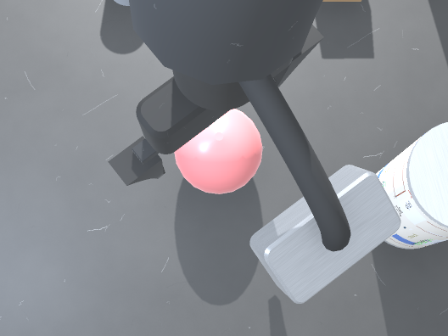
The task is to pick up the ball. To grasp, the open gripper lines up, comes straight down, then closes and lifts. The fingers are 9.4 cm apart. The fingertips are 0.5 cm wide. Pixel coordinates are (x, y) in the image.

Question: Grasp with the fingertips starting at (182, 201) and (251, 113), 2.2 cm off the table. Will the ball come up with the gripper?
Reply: Yes
